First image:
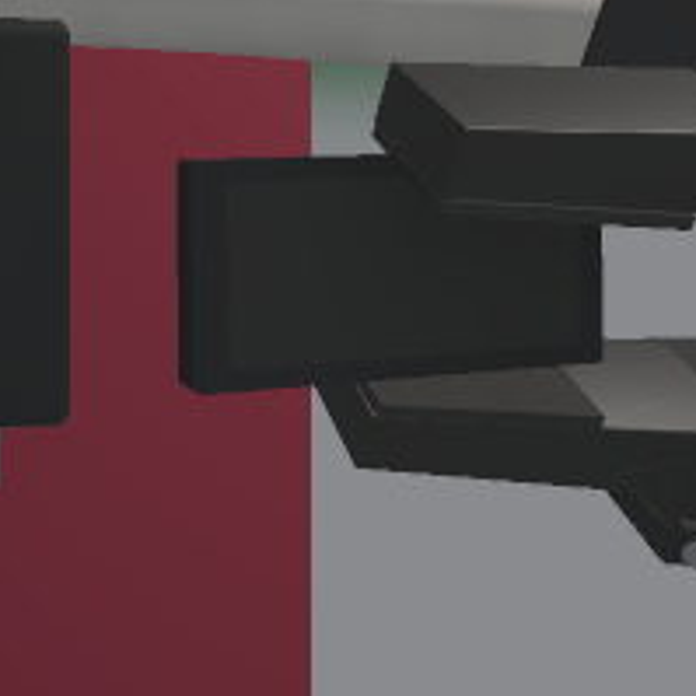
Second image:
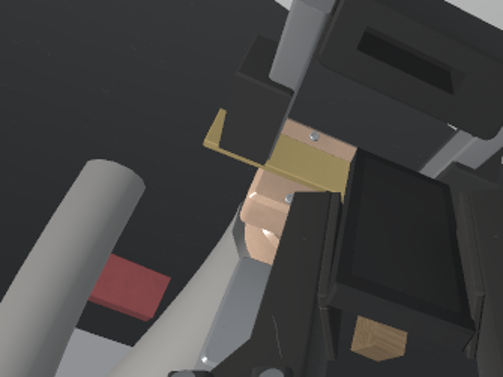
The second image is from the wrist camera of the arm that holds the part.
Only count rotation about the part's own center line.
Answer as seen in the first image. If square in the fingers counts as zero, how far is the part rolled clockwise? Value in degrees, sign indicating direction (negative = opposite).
-25
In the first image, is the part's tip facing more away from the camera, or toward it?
toward
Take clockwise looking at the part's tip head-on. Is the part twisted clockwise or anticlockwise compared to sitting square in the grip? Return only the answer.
anticlockwise
